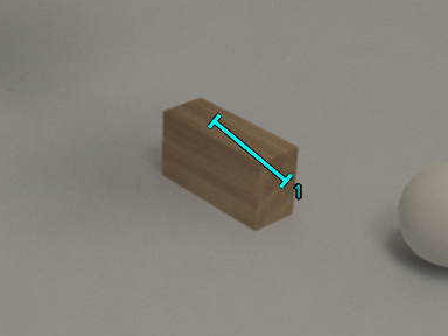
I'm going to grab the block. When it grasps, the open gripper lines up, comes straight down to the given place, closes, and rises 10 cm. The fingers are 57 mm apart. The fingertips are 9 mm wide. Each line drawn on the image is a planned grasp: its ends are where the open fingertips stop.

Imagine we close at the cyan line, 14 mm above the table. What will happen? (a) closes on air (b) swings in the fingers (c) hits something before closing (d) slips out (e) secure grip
c
